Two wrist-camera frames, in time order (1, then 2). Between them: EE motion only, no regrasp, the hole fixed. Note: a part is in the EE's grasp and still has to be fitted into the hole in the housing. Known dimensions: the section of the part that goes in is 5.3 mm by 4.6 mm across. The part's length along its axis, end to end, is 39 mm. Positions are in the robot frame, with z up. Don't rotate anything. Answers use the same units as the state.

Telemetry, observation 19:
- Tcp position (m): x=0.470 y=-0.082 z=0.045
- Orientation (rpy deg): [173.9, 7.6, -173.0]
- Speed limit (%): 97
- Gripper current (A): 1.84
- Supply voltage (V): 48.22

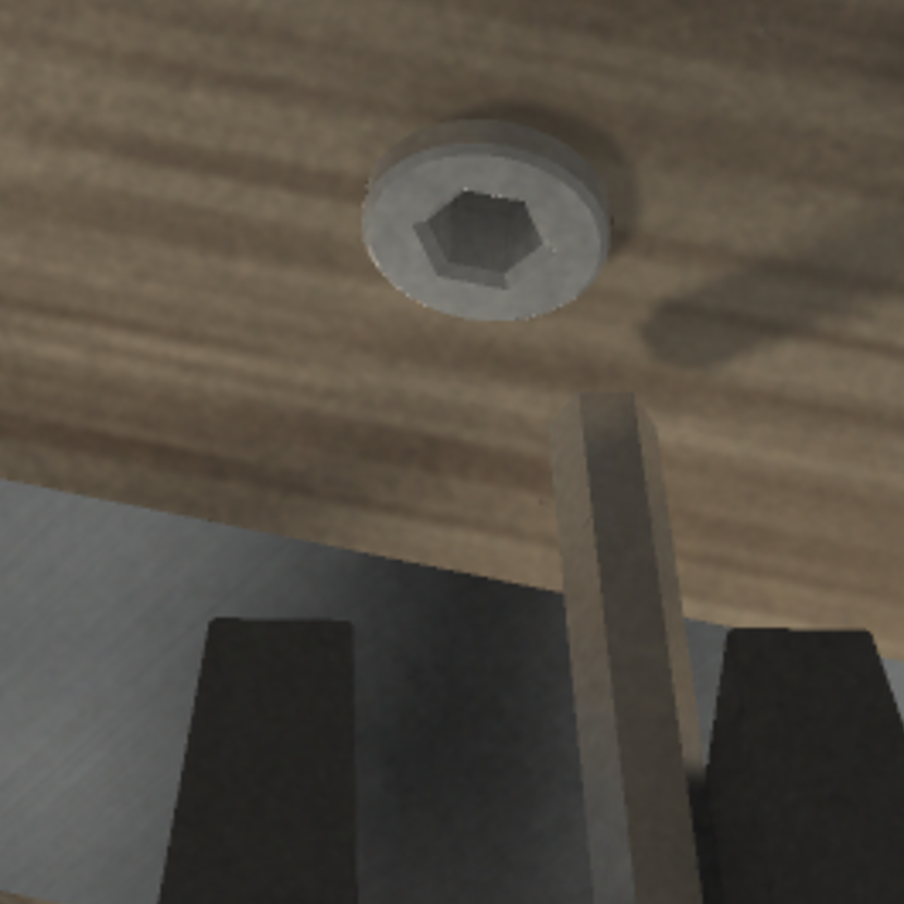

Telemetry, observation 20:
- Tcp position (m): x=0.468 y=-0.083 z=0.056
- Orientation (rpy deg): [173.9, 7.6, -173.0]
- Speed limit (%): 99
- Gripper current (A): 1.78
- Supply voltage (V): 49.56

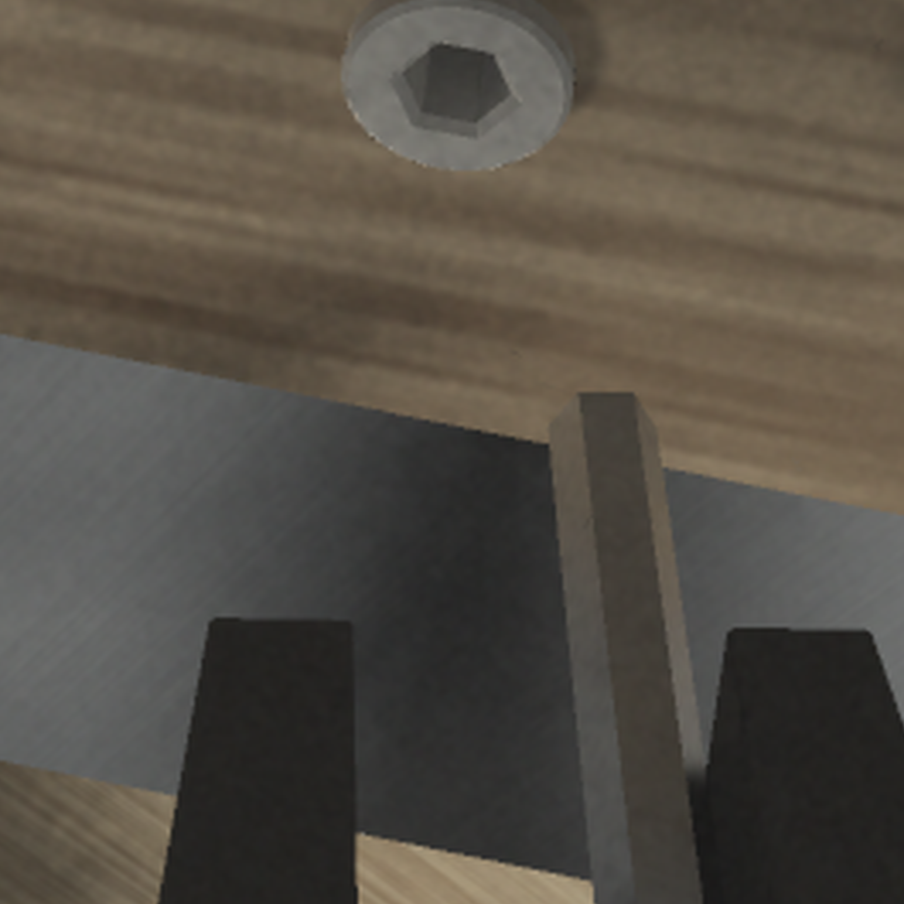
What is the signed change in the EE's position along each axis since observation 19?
x=-0.002 y=-0.001 z=0.011
